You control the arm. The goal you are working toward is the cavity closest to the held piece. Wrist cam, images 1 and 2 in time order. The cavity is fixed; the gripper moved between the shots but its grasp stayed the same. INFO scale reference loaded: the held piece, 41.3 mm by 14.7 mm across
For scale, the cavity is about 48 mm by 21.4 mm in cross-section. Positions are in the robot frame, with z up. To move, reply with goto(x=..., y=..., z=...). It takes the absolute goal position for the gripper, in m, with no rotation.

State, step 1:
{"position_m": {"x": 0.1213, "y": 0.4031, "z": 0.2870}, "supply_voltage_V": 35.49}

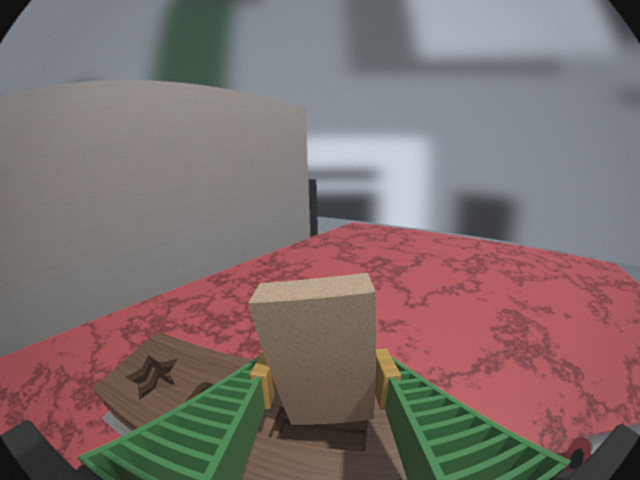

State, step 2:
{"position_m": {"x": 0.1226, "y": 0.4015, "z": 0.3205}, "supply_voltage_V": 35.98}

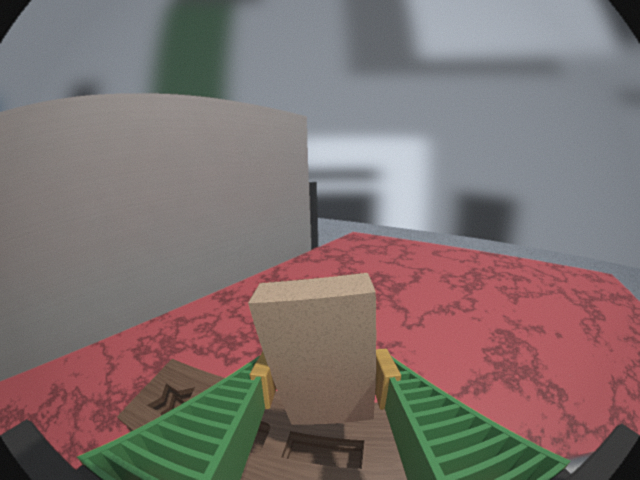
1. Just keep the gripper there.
goto(x=0.1226, y=0.4015, z=0.3205)
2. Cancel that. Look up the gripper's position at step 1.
{"x": 0.1213, "y": 0.4031, "z": 0.2870}
